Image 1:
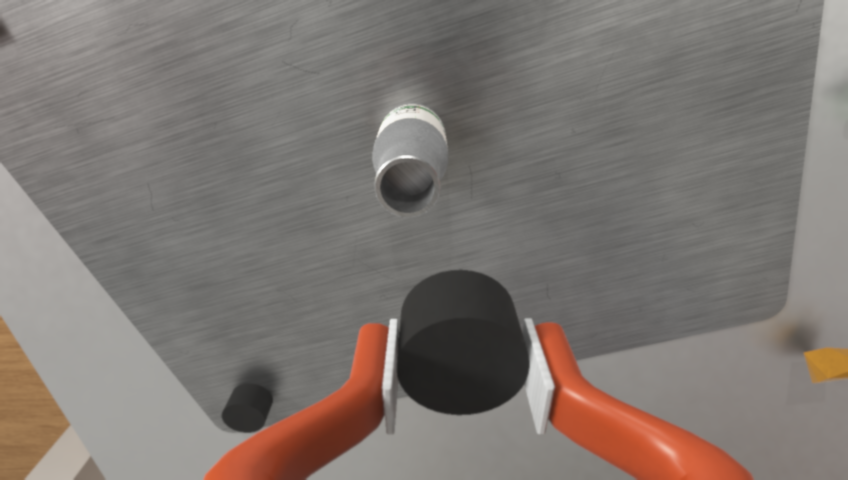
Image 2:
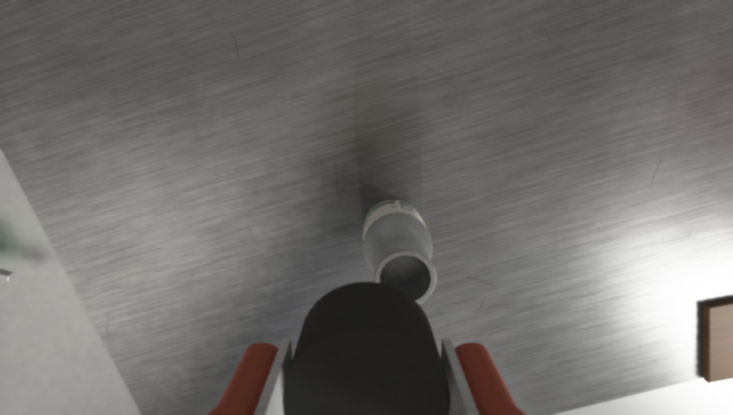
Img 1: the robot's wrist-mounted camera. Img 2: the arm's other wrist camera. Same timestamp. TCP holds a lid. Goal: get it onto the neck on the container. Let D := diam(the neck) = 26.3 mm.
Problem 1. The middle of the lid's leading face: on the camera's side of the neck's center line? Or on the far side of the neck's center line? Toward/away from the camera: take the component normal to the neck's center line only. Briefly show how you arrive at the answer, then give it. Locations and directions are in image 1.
Image 1: leading end at [457, 317], neck at [407, 188]
Image 2: leading end at [366, 341], neck at [405, 279]
Let g be the gap along the axis, d the offset away from image 1's camera, and s the offset to the right in image 1
s ≈ 16.1 mm
In image 1 it looks 34.1 mm out along the axis: 0.38 g + 0.92 d - 0.12 s = 34.1
In image 2 it looks 12.4 mm out along the axis: 0.43 g - 0.88 d - 0.21 s = 12.4
Solving: g = 63.3 mm, d = 13.0 mm
=> far side
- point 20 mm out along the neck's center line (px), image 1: [405, 209]
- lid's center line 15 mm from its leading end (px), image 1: [461, 355]
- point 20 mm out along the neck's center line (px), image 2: [410, 303]
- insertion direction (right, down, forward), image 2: [0.00, -0.24, 0.97]
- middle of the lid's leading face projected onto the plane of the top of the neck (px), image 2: [366, 250]
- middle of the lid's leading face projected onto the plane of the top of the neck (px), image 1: [447, 217]
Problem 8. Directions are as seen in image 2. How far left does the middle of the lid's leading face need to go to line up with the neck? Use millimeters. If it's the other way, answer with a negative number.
-14.3
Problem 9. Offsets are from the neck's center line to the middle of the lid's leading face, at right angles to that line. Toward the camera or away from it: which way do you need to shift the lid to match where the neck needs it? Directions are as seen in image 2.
Away
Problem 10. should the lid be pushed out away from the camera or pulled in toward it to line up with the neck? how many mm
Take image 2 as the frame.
pushed out away from the camera, 15.1 mm
